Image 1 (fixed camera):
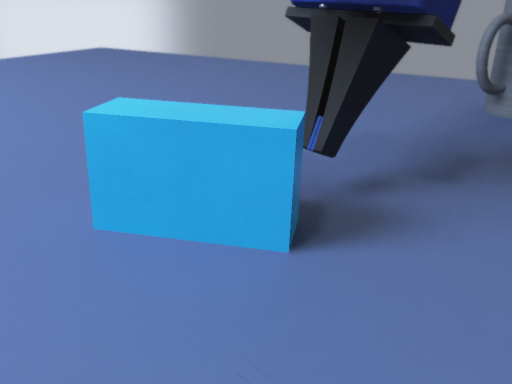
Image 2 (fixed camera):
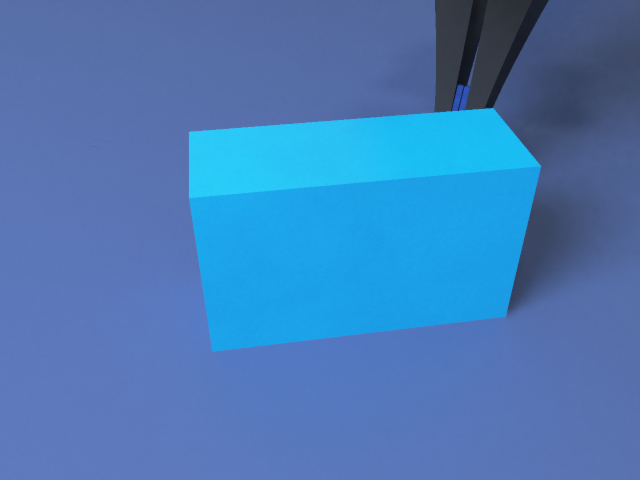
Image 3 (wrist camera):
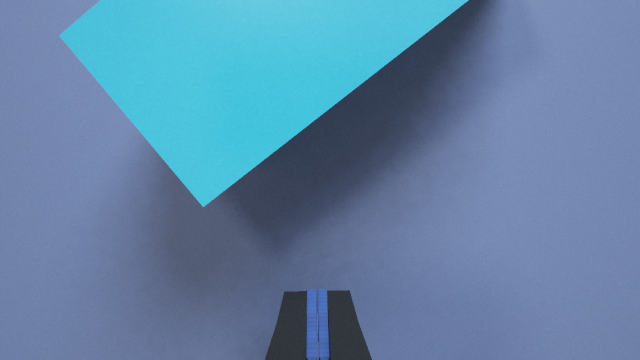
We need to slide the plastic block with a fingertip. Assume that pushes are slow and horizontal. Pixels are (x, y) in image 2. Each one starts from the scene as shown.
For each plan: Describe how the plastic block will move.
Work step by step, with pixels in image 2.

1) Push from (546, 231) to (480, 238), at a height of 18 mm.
Center of mass: (354, 228)
The line of the push goes through the center of mass.
That leaves almost no lever to turn it.
Answer: It slides along with almost no turn.

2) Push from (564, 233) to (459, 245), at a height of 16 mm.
Center of mass: (354, 228)
The line of the push goes through the center of mass.
That leaves almost no lever to turn it.
Answer: It slides along with almost no turn.

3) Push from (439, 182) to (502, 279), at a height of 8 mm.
Center of mass: (354, 228)
Looking along the push, its line passes 45 mm left of the center of mass.
Pushing on the left turns it clockwise.
Answer: It slides, and turns clockwise by about 25° (seen from above).

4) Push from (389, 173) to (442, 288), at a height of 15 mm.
Center of mass: (354, 228)
Looking along the push, its line passes 23 mm left of the center of mass.
Pushing on the left turns it clockwise.
Answer: It slides, and turns clockwise by about 45° (seen from above).

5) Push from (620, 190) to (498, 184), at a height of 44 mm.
Center of mass: (354, 228)
Looking along the push, its line passes 1 mm right of the center of mass.
That leaves almost no lever to turn it.
Answer: It slides along with almost no turn.
